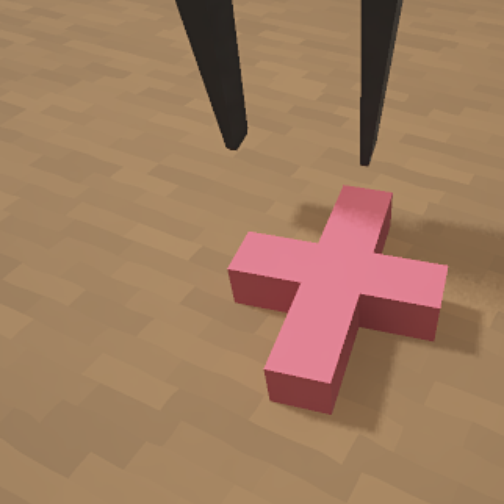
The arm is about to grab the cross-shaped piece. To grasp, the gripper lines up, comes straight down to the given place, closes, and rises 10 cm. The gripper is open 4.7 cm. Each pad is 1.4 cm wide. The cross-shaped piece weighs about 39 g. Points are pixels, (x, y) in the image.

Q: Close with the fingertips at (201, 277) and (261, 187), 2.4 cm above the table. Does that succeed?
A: No
